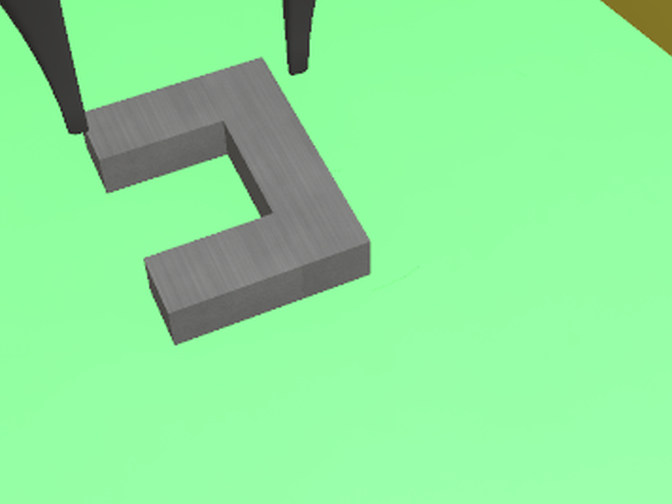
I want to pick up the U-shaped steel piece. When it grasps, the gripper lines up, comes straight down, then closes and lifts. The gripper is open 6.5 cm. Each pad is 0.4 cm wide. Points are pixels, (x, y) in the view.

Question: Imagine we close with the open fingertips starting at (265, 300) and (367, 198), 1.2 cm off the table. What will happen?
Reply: It slips out as the fingers close.
